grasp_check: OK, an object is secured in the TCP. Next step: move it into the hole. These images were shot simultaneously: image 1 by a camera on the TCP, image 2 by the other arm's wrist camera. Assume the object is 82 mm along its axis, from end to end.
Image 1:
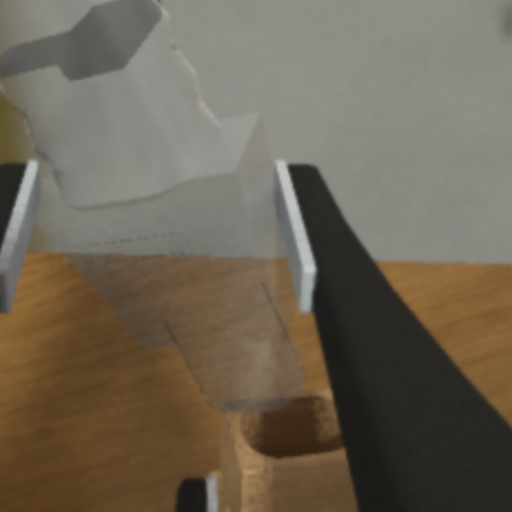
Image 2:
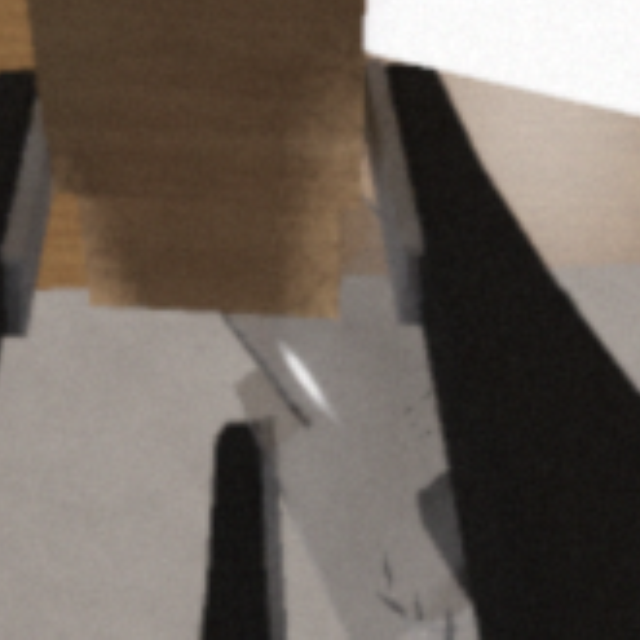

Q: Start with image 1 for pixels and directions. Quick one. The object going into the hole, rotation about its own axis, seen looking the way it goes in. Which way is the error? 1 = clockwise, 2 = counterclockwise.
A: 1
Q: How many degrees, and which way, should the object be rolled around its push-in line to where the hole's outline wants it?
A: 30° counterclockwise.
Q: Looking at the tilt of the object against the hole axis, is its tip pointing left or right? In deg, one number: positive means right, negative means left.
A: 23
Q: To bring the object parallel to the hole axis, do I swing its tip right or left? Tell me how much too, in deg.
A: left, 23 degrees
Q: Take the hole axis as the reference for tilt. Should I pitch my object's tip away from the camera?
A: No.
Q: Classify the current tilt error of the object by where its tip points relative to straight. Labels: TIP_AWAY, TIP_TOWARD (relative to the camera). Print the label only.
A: TIP_AWAY
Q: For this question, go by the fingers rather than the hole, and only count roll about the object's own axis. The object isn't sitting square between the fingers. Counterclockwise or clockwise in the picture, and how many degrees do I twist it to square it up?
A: Counterclockwise, 22°
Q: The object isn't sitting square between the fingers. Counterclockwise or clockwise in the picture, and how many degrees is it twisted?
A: Clockwise, 22°
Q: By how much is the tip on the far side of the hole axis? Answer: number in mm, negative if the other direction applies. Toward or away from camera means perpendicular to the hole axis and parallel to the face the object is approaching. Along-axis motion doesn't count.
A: 1.6
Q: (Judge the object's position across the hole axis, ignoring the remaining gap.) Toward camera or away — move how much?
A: 1.6 mm toward the camera.
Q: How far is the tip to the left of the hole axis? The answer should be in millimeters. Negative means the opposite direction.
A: 6.6
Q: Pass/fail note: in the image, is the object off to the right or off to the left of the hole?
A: Off to the left
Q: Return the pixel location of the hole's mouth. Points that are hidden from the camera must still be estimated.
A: [297, 425]
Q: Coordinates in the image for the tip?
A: [255, 385]
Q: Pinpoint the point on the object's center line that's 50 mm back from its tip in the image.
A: [117, 116]
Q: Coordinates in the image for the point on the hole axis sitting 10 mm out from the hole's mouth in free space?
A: [300, 370]
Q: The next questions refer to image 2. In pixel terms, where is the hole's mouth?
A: [223, 245]
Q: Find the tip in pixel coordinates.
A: [294, 253]
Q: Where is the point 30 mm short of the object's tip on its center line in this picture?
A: [419, 437]
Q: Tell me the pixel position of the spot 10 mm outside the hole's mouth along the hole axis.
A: [227, 319]
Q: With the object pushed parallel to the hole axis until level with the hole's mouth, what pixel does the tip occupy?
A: [293, 215]
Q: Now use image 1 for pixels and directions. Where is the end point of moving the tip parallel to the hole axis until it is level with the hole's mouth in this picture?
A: [254, 412]
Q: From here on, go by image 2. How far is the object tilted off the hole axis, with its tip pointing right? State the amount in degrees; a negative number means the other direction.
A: -24
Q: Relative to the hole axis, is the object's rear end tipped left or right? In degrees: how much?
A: right, 24 degrees
